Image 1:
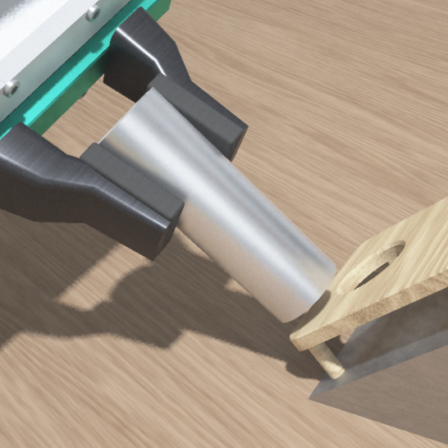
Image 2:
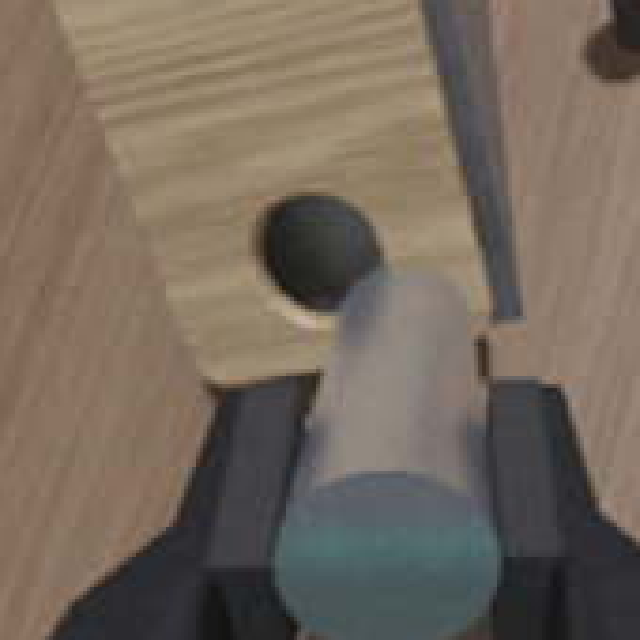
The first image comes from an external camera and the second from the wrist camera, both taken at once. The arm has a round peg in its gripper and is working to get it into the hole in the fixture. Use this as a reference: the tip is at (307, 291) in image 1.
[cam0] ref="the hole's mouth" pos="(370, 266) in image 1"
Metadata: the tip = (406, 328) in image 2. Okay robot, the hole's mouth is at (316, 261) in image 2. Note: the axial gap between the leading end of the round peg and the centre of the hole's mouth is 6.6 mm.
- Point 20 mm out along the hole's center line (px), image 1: (331, 215)
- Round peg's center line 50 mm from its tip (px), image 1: (184, 177)
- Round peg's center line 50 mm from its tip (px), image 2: (396, 463)
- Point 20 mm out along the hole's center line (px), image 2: (281, 297)
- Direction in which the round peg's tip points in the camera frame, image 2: [-0.10, -0.40, 0.91]
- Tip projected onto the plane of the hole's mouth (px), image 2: (413, 316)
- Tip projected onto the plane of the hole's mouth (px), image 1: (320, 308)
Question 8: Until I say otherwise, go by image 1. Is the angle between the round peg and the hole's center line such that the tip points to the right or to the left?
Right
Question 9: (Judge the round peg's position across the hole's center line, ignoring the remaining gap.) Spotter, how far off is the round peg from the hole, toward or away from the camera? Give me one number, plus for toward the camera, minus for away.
+3 mm
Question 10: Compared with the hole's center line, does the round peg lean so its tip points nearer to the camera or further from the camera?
Further
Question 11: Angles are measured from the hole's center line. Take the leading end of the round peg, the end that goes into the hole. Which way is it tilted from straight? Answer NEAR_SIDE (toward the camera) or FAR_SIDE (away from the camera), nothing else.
FAR_SIDE
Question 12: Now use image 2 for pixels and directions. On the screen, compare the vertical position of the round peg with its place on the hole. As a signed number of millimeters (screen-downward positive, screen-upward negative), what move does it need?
-10 mm
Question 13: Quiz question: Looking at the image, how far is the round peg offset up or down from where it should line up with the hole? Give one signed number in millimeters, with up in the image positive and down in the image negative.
-10 mm
